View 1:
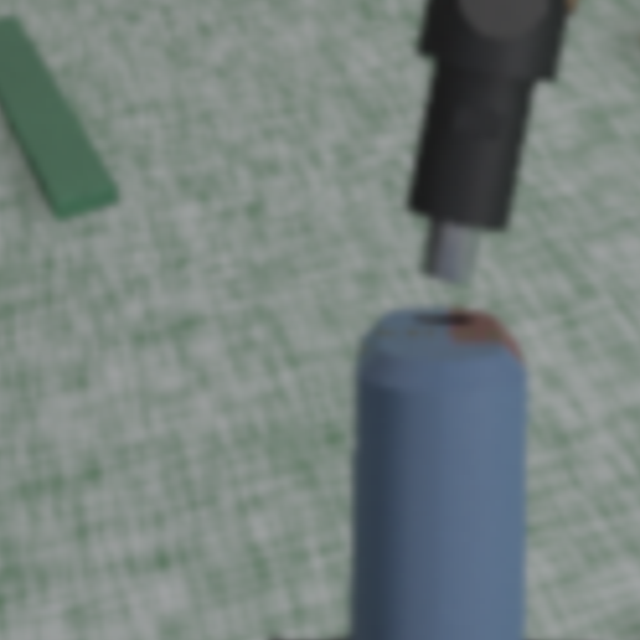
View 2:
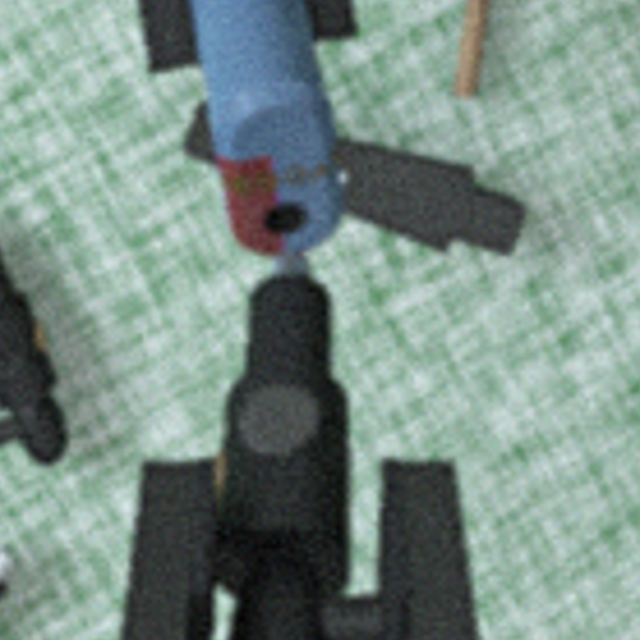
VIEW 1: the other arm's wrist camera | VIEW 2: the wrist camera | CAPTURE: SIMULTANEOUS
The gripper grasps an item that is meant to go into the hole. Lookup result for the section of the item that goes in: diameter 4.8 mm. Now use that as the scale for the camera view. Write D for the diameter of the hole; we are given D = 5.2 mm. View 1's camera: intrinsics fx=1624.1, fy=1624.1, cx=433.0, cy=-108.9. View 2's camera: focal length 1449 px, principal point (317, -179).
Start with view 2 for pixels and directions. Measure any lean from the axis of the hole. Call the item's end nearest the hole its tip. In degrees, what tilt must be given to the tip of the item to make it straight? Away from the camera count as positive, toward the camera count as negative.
-2°
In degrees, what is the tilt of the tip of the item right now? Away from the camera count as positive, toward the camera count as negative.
+2°
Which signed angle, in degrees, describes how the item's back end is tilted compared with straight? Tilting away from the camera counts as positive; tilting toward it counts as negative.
-2°
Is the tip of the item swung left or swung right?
It's swung right.
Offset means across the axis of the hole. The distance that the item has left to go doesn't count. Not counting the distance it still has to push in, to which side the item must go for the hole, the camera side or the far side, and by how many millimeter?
To the camera side, 4 mm.
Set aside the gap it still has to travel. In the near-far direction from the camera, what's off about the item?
It's too far from the camera.
